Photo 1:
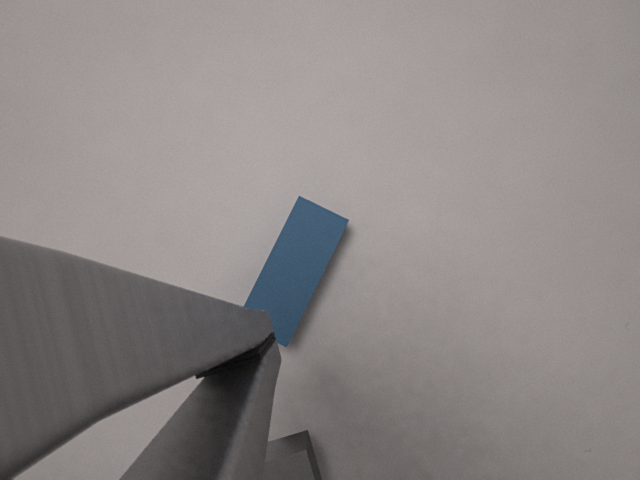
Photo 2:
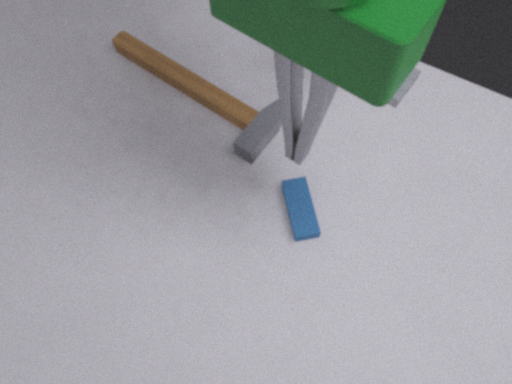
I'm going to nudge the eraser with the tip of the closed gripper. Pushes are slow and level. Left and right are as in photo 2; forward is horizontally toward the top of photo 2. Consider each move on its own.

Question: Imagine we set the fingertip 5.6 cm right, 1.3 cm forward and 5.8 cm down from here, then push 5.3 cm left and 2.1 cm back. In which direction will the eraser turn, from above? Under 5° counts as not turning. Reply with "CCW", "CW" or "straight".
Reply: CCW

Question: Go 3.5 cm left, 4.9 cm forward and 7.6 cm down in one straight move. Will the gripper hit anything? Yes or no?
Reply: Yes

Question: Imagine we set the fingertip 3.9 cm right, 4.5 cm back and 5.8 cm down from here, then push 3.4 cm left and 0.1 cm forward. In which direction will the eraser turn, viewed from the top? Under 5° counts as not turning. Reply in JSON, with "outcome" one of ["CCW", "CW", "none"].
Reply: {"outcome": "CW"}

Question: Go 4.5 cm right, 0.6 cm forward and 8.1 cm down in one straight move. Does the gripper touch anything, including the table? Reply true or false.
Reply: true

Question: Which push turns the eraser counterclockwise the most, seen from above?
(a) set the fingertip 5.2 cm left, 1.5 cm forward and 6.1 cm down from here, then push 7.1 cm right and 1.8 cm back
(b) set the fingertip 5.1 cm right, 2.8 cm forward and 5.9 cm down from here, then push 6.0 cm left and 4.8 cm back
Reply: (b)

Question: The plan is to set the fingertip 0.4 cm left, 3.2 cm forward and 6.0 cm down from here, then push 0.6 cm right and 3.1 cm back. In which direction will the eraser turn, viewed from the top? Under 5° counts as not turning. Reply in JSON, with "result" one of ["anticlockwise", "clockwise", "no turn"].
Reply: {"result": "no turn"}
